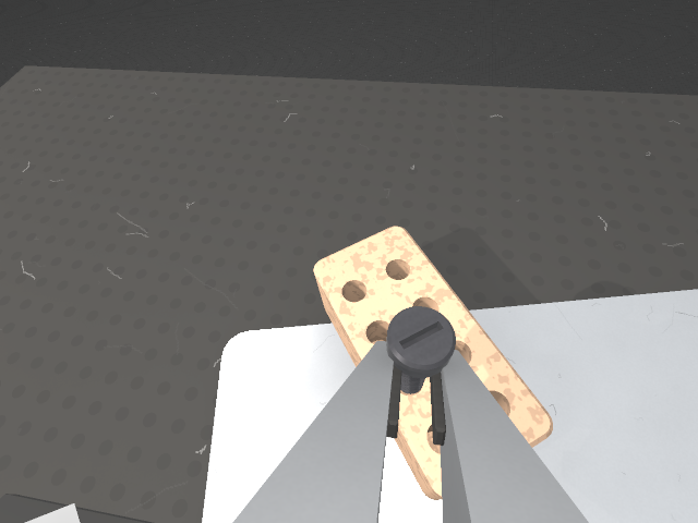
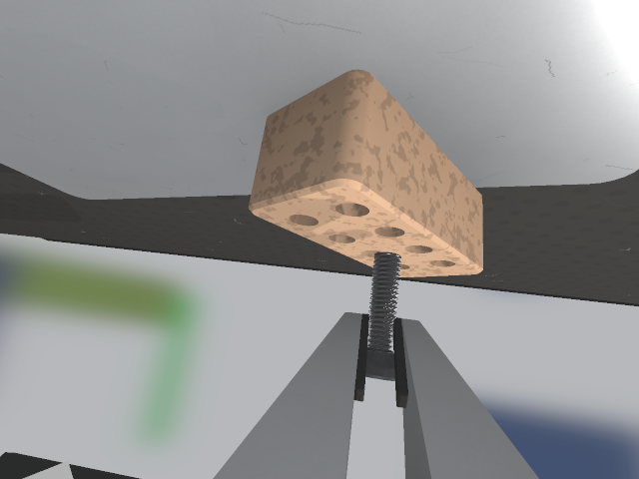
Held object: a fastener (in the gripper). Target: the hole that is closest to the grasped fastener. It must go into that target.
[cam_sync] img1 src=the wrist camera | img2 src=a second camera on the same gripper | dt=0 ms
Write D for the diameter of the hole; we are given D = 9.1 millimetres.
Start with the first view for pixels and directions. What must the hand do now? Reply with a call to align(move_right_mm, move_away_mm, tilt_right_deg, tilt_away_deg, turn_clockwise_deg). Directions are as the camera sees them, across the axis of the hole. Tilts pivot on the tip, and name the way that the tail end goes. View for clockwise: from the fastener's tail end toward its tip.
align(-0.3, 2.2, -1, -2, 0)

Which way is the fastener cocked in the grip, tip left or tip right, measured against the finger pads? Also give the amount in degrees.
left, 1°

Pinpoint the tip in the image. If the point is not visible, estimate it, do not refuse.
(409, 381)

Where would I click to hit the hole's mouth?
(408, 380)

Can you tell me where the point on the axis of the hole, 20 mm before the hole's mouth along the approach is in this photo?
(412, 360)

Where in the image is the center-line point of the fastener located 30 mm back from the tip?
(420, 340)

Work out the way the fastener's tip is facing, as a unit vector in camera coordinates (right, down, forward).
[0.05, 0.57, 0.82]

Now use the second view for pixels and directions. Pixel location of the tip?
(387, 255)

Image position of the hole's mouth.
(389, 232)

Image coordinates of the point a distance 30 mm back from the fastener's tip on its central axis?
(377, 364)

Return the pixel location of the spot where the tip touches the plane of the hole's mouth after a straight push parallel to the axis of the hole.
(389, 229)

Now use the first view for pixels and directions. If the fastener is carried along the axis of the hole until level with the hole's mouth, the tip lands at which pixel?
(408, 388)
